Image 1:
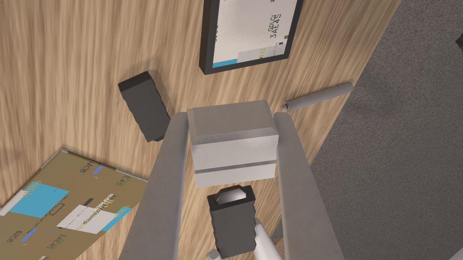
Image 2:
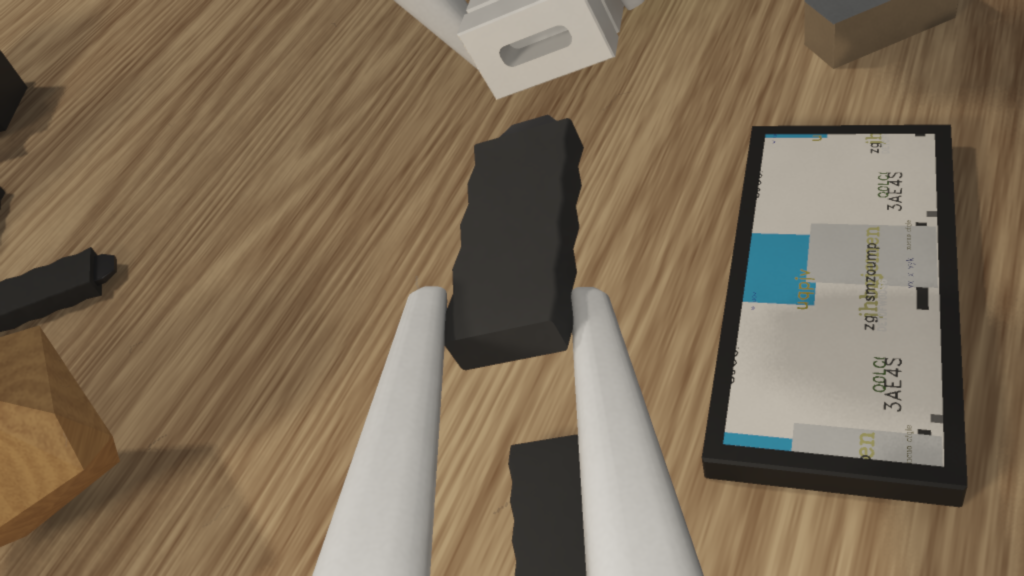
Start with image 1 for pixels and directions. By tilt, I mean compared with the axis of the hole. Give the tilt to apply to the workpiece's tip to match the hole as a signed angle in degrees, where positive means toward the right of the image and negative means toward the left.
+3°
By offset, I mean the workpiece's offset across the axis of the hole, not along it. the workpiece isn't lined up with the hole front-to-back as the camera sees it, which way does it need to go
forward, toward the camera
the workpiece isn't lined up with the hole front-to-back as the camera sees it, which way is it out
back, away from the camera
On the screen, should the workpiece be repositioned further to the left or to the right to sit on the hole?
It should be repositioned further to the right.
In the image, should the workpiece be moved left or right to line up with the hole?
Right
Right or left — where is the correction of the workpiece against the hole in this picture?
Right
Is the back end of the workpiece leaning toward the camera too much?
No
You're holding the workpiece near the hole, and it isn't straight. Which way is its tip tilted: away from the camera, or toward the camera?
toward
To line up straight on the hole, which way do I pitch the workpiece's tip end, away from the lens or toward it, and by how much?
Away from the lens, 4°
